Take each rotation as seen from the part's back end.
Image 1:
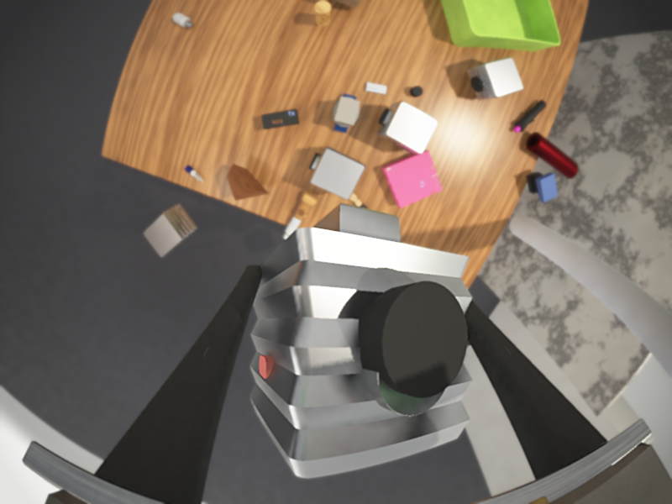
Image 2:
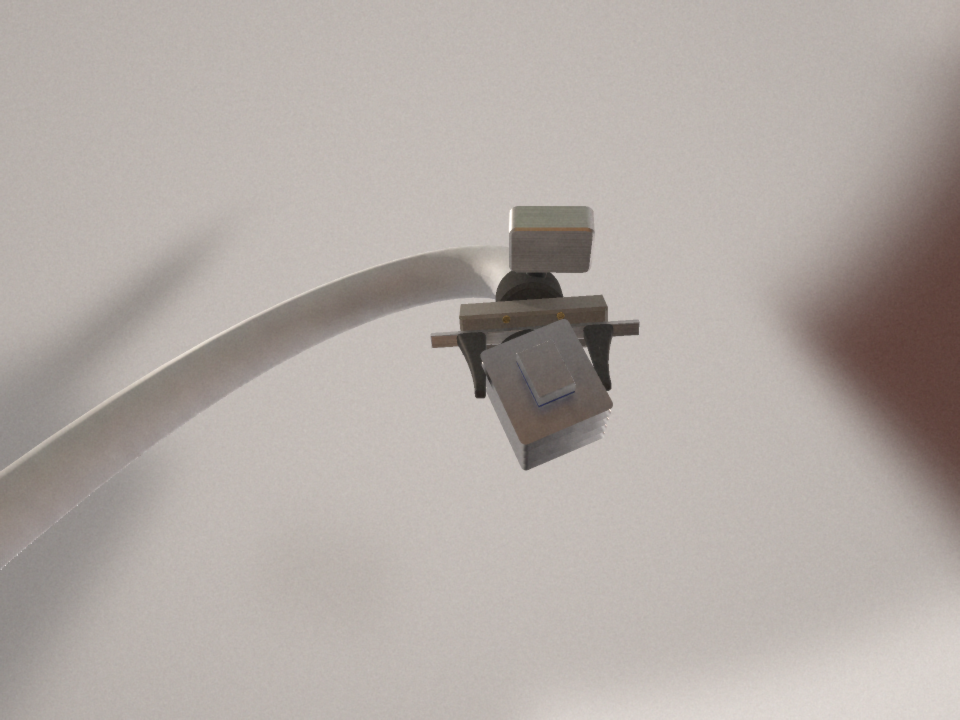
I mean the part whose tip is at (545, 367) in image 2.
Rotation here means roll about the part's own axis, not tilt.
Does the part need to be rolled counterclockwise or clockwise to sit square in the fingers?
Counterclockwise
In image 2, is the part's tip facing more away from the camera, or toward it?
Toward
